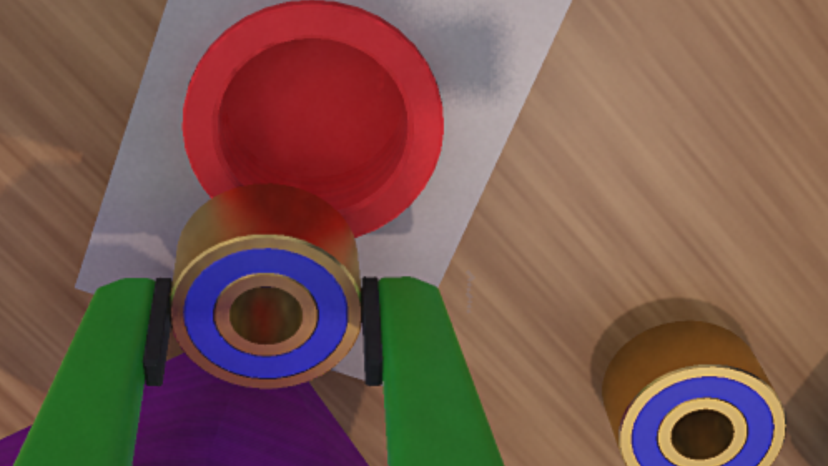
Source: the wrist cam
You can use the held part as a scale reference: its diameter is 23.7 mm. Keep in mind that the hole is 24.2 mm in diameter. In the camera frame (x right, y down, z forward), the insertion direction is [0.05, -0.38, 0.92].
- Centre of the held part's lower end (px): [267, 260]
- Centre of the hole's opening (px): [312, 130]
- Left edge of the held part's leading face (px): [176, 255]
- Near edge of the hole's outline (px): [319, 40]
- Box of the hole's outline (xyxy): [217, 40, 408, 215]
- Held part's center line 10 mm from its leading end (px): [266, 308]
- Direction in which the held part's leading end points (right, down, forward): [0.01, -0.48, 0.88]
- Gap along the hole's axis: 2.7 mm
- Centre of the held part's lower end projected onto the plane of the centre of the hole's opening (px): [268, 250]
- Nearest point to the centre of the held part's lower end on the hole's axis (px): [312, 139]

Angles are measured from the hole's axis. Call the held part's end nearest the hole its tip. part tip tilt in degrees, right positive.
-3

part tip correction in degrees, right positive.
3

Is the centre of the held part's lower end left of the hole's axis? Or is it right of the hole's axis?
Left

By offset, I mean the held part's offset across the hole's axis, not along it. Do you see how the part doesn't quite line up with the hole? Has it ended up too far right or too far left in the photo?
It's ended up too far left.

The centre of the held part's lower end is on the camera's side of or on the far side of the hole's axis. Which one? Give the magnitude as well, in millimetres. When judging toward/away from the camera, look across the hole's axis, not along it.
17.7 mm to the far side

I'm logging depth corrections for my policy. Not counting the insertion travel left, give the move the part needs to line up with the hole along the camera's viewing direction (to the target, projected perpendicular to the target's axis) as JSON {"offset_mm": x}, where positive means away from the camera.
{"offset_mm": -17.7}

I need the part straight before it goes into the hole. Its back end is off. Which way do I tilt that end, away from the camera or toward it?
Toward the camera.
